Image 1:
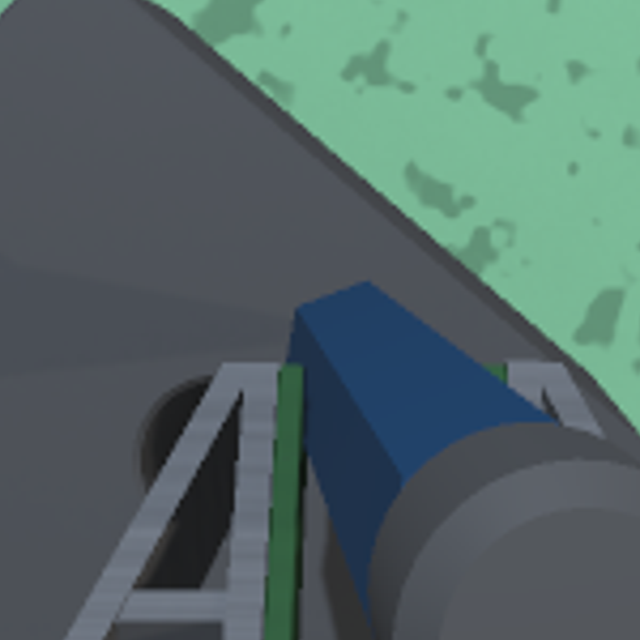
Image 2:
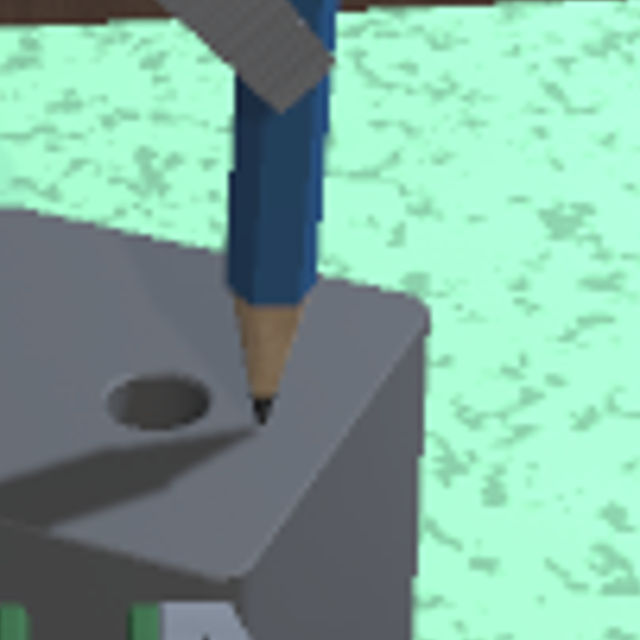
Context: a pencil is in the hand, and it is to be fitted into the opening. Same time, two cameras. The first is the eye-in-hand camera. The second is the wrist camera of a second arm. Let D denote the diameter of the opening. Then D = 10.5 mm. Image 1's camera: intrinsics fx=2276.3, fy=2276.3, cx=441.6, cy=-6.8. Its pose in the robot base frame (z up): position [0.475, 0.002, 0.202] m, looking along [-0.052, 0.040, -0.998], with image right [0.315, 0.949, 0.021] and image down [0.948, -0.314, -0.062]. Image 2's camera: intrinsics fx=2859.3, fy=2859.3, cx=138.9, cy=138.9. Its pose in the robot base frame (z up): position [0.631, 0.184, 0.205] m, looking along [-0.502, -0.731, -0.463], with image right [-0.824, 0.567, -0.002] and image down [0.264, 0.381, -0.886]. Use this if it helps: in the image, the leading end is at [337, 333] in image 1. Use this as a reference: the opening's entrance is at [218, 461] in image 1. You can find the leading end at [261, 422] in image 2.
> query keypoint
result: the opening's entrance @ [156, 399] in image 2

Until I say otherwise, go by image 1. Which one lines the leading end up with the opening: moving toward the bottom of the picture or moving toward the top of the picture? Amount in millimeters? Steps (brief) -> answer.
Leading end at [337, 333], opening at [218, 461]
Gap along the axis ≈ 0.7 mm
Pushed straight in, it lands at [337, 332]
Its miss has a component of 128.2 px toward the top of the picture
Scale that way ≈ 15.06 px/mm
Offset = 128.2 / 15.06 = 8.5 mm
Answer: down, 8.5 mm

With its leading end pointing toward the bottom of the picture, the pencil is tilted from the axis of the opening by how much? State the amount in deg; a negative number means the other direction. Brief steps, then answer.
Leading end at [337, 333]
50 mm back along its center line: [403, 420]
If it were straight, that would be at [309, 430]
The difference has a component of 9.4 px toward the top of the picture
At about 22.43 px/mm, that's 9.4 / 22.43 = 0.4 mm
Its back end leans asin(0.4 / 50) = 0° that way
Answer: 0

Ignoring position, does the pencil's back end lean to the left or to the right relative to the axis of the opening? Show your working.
Leading end at [337, 333]
50 mm back along its center line: [403, 420]
If it were straight, that would be at [309, 430]
The difference has a component of 93.9 px to the right
At about 22.22 px/mm, that's 93.9 / 22.22 = 4.2 mm
Its back end leans asin(4.2 / 50) = 5° that way, so its leading end points to the left
Answer: right
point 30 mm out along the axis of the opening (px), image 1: [175, 541]
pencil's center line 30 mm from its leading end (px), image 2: [277, 168]
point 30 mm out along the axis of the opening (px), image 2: [156, 136]
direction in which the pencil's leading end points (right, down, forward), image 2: [-0.03, 0.85, 0.53]
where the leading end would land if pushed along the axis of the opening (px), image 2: [261, 428]
